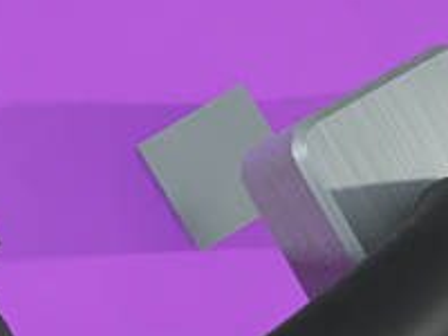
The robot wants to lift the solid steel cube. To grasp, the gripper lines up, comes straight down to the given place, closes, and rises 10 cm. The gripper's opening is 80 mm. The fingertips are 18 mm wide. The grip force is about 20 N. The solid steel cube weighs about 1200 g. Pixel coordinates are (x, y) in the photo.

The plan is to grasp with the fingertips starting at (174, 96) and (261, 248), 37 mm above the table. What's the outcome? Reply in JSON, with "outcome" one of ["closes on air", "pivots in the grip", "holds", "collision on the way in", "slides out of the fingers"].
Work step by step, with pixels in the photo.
Way in: clear.
The fingers overlap it by 17 mm from their tips.
Width at the pads: 54 mm
Once gripped, the pads press on it head-on.
Weight: about 1200 g
Center of mass: (215, 171), 1 mm horizontally from the middle of where it's gripped
The pads can hold that.
Answer: {"outcome": "holds"}
